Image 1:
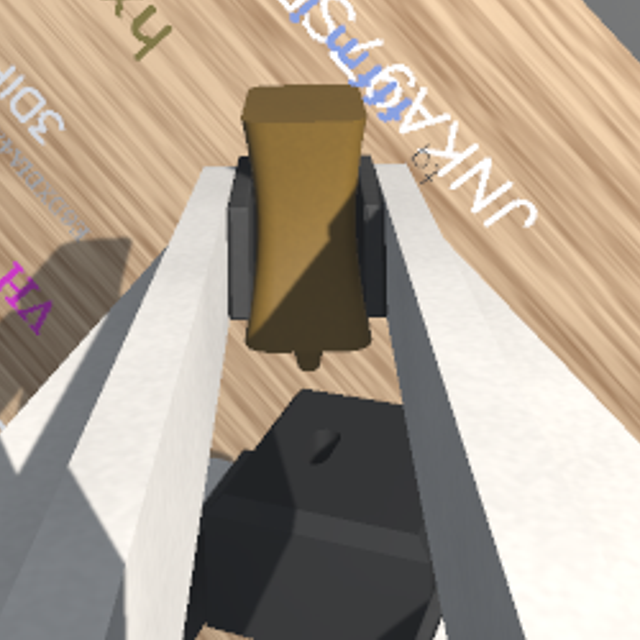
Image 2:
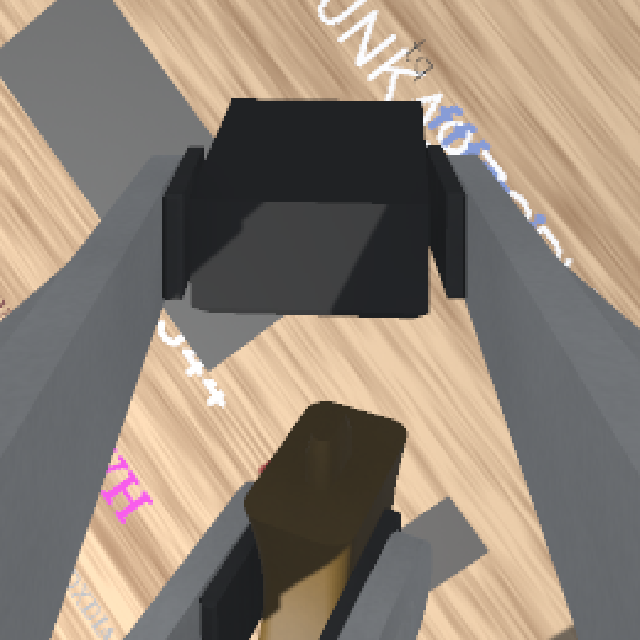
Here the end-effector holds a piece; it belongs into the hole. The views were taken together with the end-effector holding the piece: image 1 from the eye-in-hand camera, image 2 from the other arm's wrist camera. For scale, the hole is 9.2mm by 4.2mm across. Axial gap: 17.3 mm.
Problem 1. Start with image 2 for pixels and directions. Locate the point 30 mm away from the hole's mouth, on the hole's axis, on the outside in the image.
(355, 448)
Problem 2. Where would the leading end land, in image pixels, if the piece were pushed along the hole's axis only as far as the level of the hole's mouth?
(327, 302)
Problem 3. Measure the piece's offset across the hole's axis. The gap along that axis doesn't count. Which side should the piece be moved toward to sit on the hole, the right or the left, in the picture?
right
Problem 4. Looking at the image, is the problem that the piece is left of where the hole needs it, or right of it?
It's left of it.
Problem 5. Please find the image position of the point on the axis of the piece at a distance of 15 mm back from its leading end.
(329, 525)
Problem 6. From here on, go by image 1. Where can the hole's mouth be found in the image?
(320, 446)
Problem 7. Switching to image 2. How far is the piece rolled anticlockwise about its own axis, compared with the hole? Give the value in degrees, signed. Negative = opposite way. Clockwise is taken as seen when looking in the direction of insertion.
21
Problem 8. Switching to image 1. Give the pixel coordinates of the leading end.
(308, 359)
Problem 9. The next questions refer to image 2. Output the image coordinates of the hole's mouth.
(353, 254)
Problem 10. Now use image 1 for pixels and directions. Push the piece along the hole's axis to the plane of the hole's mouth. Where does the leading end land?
(311, 497)
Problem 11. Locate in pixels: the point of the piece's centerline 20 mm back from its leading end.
(305, 201)
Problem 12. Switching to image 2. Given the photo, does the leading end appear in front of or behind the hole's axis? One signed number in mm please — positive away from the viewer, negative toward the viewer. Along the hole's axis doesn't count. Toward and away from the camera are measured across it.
-11.5
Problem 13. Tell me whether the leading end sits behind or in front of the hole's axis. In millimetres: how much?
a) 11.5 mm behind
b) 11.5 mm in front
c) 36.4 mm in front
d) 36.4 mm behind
b
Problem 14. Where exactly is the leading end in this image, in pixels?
(328, 424)
